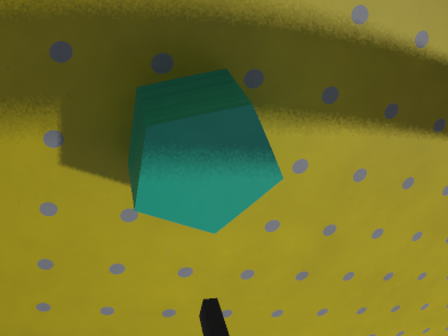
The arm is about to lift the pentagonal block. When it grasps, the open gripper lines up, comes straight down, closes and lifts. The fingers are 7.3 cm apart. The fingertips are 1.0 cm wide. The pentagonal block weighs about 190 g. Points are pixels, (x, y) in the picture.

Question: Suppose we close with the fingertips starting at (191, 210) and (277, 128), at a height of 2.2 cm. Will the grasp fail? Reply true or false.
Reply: false
